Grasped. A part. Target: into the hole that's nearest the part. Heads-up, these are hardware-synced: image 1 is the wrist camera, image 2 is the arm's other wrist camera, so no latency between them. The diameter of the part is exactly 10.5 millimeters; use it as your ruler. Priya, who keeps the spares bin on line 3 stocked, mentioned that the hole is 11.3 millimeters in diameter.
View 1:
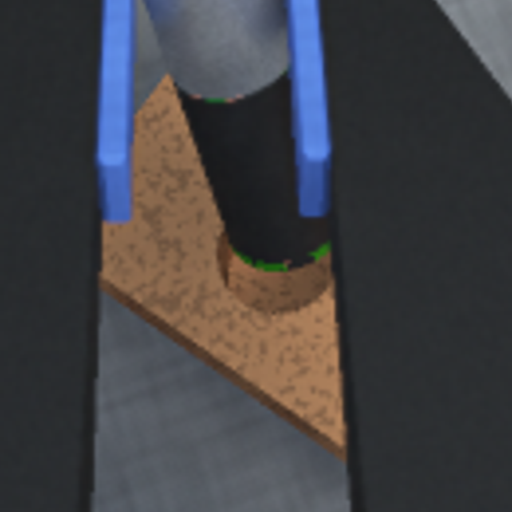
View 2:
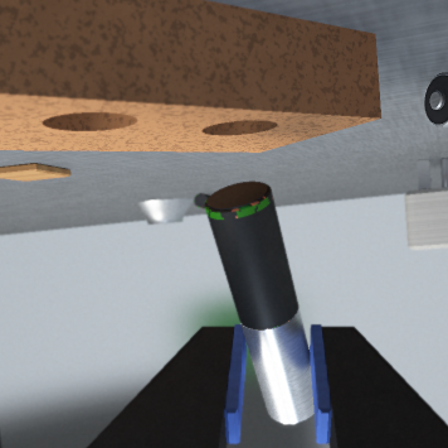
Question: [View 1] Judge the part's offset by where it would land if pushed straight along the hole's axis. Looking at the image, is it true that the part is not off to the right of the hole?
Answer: No
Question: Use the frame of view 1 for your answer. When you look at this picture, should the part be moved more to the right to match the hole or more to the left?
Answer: left
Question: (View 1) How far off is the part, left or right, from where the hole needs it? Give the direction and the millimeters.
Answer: 1.4 mm right
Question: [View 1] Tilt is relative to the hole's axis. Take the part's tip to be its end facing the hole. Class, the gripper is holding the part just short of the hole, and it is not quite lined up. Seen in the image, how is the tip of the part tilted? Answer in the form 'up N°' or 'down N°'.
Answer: down 25°
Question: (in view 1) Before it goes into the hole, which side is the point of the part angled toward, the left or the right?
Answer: It's angled toward the right.
